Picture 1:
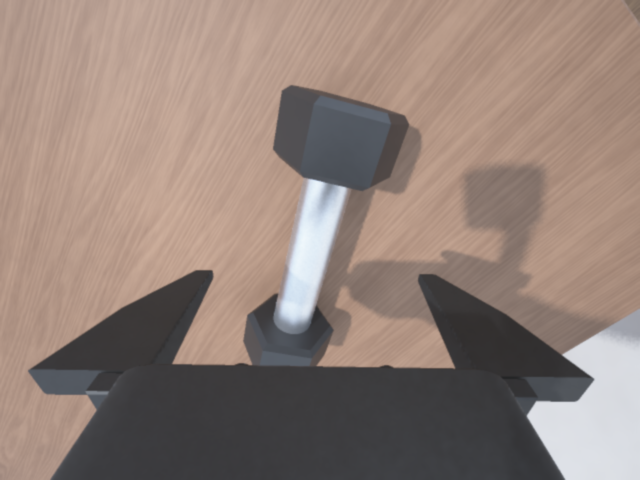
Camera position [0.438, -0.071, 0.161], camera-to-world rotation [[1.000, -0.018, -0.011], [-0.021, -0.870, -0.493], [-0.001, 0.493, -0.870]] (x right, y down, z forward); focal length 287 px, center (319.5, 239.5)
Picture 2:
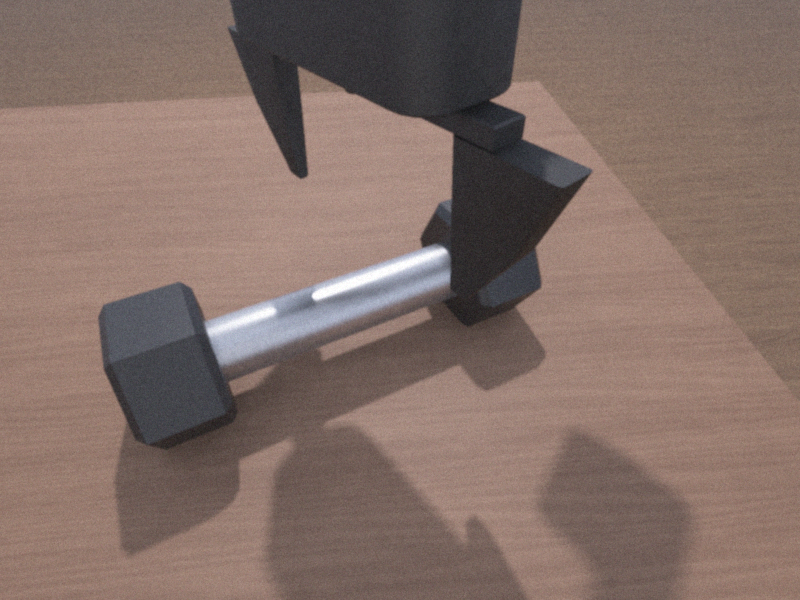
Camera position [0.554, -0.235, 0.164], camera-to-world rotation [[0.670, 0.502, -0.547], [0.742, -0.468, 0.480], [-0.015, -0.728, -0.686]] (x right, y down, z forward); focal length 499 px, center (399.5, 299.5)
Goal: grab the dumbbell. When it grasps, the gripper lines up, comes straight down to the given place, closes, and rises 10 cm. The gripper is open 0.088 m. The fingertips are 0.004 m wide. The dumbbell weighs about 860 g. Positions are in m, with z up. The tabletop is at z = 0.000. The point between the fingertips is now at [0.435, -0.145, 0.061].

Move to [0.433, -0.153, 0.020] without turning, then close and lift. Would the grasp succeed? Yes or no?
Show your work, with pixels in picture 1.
Open fingertips: [236, 243] and [390, 246]
Their height above the table: 0.020 m
Way in: clear.
The fingers overlap it by 0.017 m from their tips.
Width at the pads: 0.025 m
Once gripped, the pads press on it about 10° from head-on.
Weight: about 860 g
Center of mass: [308, 255], 0.005 m horizontally from the middle of where it's gripped
The pads can hold that.
Answer: Yes

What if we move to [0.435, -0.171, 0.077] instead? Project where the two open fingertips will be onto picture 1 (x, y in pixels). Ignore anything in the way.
[213, 345] and [420, 348]

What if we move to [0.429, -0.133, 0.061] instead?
[194, 250] and [409, 254]
